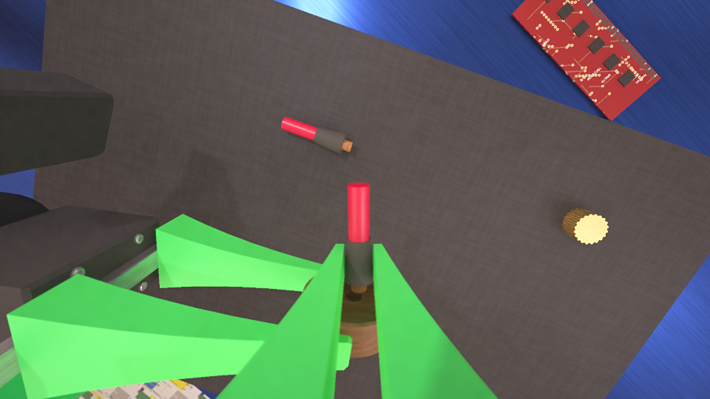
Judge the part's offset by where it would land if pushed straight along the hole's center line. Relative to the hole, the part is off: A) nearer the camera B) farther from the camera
B

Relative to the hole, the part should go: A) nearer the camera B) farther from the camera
A

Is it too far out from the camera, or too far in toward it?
Too far out from the camera, 5.2 mm.

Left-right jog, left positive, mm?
2.1 mm

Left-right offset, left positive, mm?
-2.1 mm

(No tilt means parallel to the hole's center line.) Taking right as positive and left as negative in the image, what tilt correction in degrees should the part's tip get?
-5°
